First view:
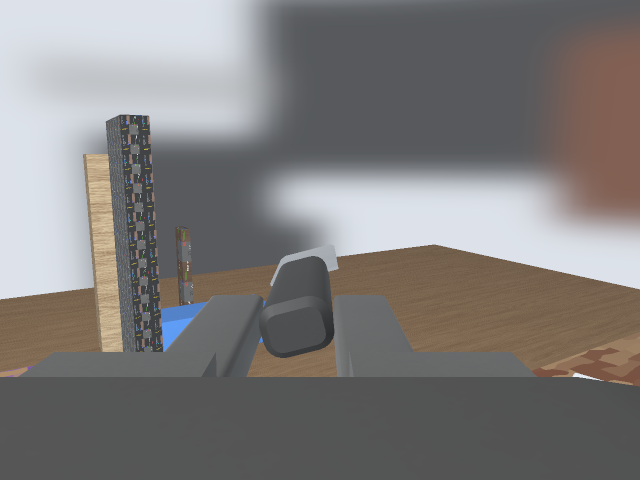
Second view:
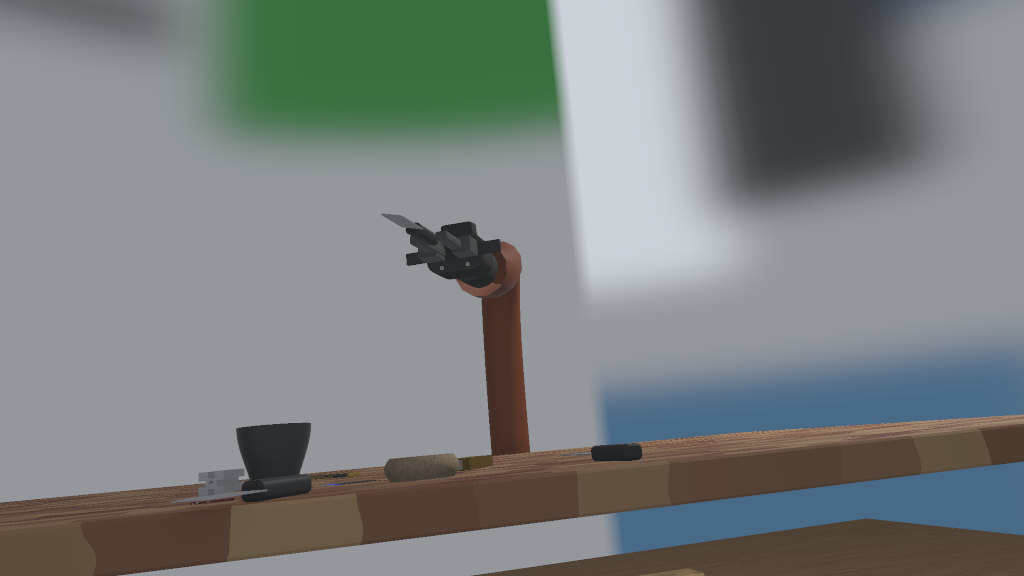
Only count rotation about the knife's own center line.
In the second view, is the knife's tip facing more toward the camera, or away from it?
Toward
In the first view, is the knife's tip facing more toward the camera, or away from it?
Away
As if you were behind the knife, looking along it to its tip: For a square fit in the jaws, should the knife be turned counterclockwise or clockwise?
Clockwise
